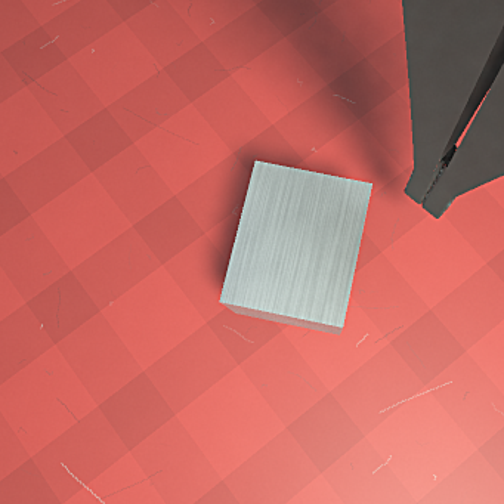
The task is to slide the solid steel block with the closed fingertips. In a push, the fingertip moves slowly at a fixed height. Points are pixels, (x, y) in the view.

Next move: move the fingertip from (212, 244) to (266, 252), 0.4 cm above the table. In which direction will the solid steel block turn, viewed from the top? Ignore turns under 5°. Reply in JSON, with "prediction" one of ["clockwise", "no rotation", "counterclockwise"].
{"prediction": "no rotation"}
